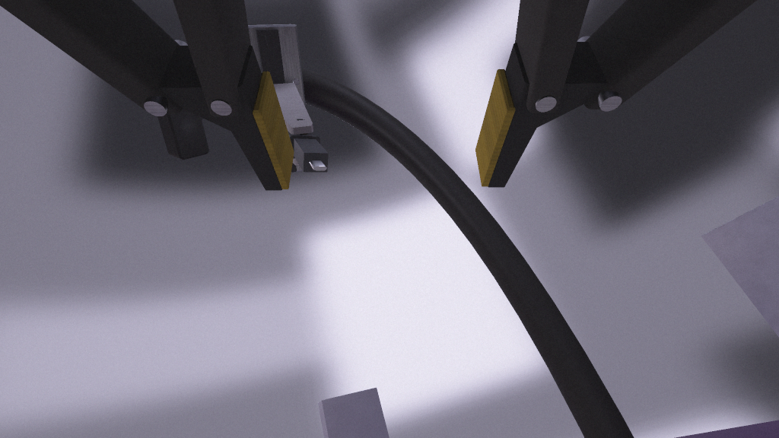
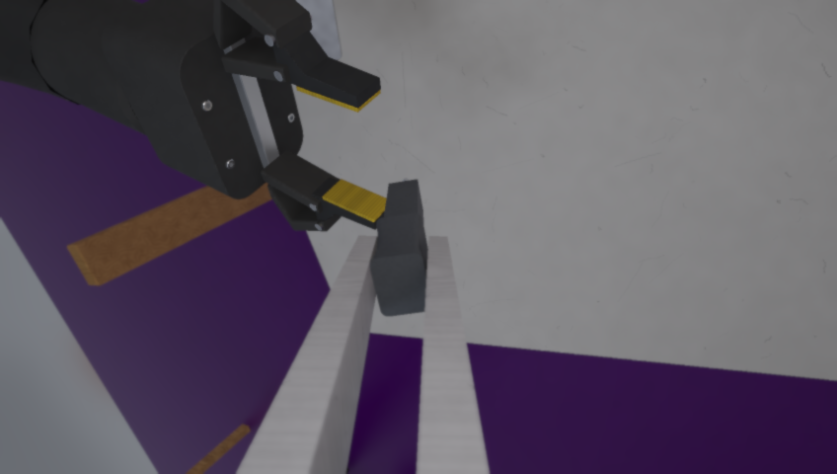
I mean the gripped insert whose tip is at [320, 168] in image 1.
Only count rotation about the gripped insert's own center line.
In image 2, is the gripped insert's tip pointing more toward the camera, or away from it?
away

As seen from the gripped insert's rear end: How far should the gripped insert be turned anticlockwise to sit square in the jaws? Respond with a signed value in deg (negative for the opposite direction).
-9

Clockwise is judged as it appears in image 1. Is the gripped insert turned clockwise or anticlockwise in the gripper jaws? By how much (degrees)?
9 deg clockwise
